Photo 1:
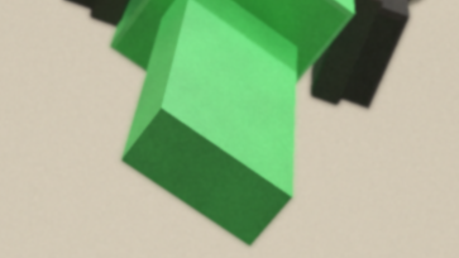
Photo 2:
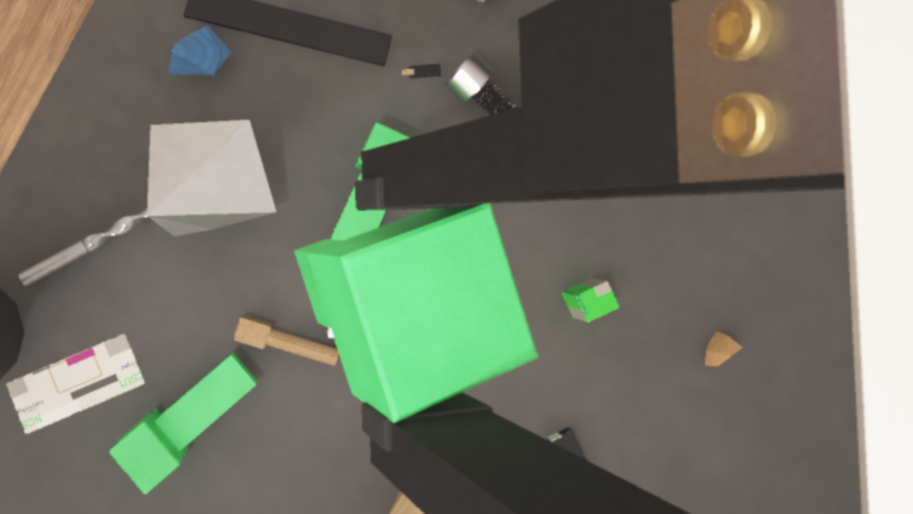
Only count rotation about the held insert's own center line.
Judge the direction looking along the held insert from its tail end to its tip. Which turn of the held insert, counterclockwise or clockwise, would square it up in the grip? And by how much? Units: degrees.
17 degrees clockwise

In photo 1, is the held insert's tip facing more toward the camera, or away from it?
Toward

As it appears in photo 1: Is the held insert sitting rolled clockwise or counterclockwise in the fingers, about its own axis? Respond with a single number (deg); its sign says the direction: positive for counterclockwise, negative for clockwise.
-17
